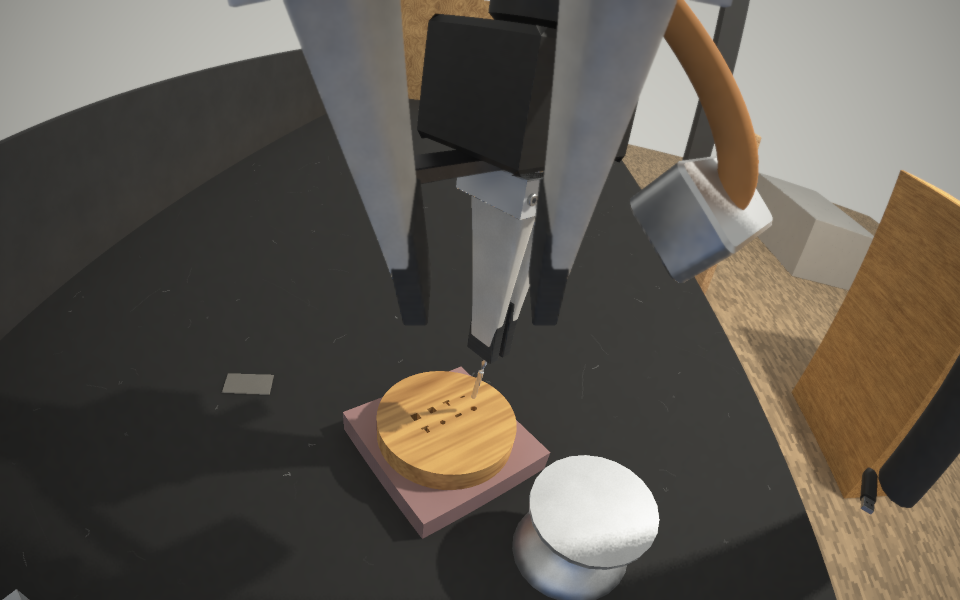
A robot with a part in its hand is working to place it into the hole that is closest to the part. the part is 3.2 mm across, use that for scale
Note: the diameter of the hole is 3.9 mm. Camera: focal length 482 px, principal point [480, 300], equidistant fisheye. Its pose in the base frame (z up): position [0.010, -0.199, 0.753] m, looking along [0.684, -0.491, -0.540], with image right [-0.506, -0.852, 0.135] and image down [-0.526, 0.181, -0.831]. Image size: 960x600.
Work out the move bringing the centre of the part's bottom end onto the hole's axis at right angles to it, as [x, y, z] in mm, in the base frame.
[0.3, -1.9, 0.0]
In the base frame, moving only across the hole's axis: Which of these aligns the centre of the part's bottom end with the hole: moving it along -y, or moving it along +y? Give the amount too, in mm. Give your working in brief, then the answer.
Move right ≈ 1.3 mm, along [-0.61, -0.79, 0.00]
Move farther from the camera ≈ 1.4 mm, along [0.79, -0.61, 0.00]
y: 1.3 × -0.79 + 1.4 × -0.61 = -1.9 mm
Answer: -y, 1.9 mm
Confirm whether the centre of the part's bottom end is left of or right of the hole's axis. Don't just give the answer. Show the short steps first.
Bottom at [473, 397], hole at [473, 408]
Gap along the axis ≈ 10.6 mm
Pushed straight in, it lands at [471, 409]
Its miss has a component of 2.1 px left
Scale that way ≈ 1.65 px/mm
Offset = 2.1 / 1.65 = 1.3 mm
Answer: Left
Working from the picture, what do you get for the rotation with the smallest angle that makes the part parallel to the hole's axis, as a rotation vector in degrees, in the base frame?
[-2, 6, 0]
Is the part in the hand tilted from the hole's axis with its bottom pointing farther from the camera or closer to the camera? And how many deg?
Farther, 4°
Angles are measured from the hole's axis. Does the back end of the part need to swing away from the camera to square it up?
Yes
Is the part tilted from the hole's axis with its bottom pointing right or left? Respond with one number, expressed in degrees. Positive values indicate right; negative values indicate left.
-5
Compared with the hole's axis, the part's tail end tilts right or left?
Right
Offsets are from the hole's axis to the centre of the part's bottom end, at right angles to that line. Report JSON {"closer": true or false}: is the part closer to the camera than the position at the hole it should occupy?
{"closer": true}
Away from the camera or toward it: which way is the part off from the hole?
toward
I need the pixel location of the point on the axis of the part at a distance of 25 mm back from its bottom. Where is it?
[482, 368]
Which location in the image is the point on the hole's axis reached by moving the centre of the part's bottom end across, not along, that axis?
[475, 396]
